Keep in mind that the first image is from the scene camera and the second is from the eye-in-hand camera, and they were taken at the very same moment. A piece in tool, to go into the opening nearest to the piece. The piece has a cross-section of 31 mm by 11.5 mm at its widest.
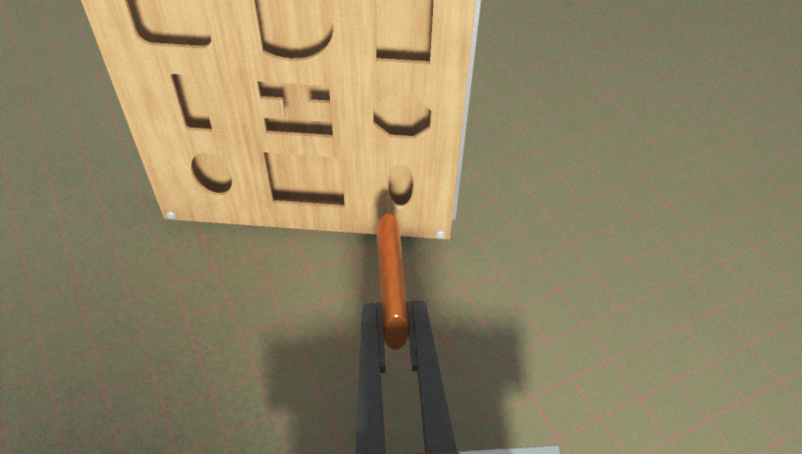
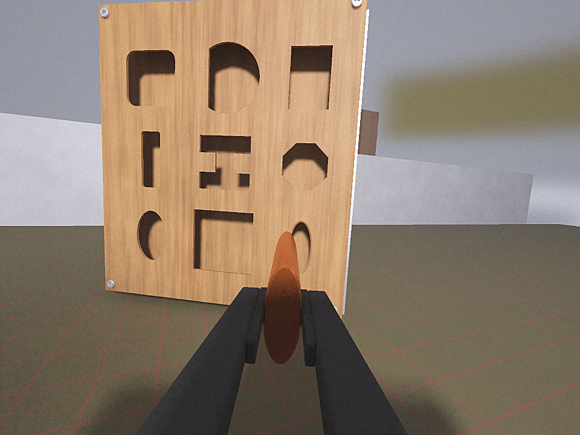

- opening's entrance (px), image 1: [400, 187]
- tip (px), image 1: [388, 232]
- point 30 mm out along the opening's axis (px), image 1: [395, 233]
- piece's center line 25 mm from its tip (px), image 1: [391, 274]
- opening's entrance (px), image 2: [299, 248]
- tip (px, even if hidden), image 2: [285, 261]
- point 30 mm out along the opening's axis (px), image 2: [292, 262]
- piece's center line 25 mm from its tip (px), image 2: [284, 278]
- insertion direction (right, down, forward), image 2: [0.15, -0.11, 0.98]
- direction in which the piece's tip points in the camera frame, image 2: [0.00, -0.12, 0.99]
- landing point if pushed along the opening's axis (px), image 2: [293, 248]
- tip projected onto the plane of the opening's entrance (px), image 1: [393, 187]

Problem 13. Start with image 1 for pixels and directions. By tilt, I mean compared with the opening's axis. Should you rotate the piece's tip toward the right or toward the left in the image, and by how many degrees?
Toward the right, 9°

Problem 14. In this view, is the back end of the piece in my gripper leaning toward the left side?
No

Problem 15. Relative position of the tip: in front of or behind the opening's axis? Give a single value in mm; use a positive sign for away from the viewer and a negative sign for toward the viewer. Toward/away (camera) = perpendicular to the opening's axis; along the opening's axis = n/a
0

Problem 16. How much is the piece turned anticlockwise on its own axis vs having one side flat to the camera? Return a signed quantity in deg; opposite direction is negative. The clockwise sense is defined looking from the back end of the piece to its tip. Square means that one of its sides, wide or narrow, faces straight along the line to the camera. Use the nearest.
-3

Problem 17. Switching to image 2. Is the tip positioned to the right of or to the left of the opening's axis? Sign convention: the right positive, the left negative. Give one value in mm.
-4

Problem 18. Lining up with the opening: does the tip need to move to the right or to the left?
right
